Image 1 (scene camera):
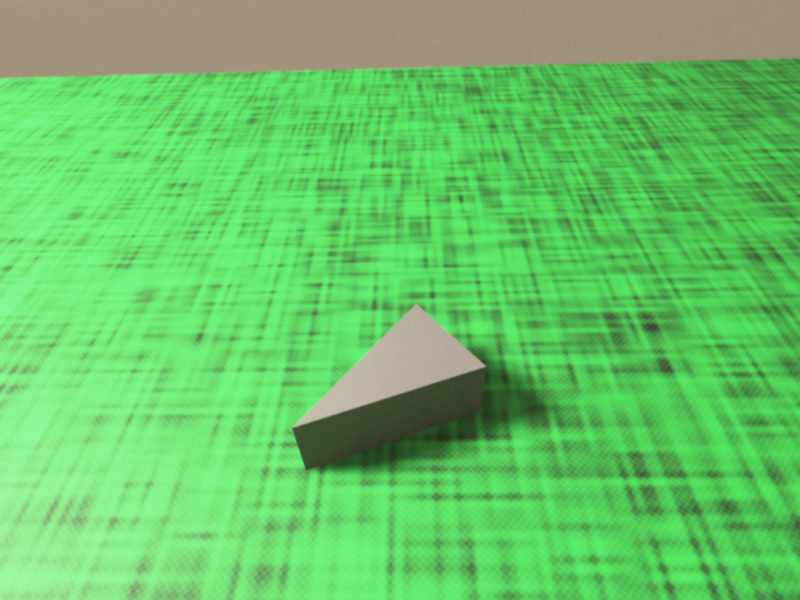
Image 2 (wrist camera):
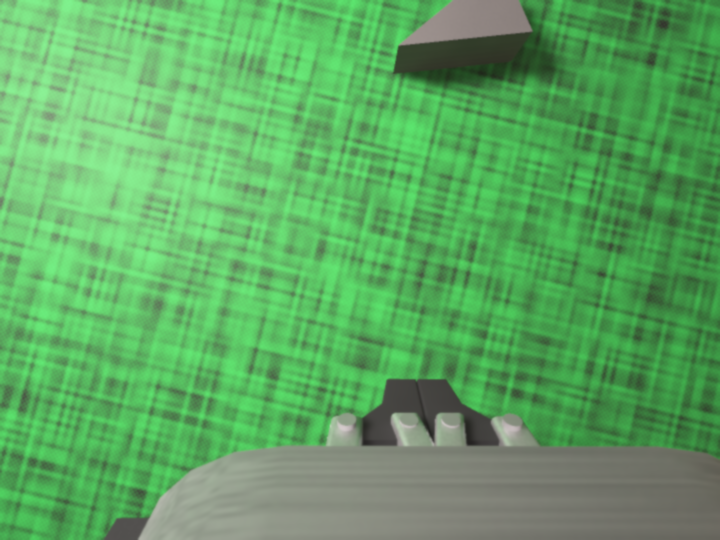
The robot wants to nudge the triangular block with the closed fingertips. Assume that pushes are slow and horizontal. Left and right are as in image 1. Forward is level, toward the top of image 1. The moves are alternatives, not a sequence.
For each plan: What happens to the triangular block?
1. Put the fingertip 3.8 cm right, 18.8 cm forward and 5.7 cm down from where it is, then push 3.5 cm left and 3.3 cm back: It slides along with almost no turn.
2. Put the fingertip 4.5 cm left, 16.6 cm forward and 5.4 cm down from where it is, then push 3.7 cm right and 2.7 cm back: It slides, and turns counterclockwise by about 55° (seen from above).
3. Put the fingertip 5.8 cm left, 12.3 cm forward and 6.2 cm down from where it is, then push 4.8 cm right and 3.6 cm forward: It slides along with almost no turn.
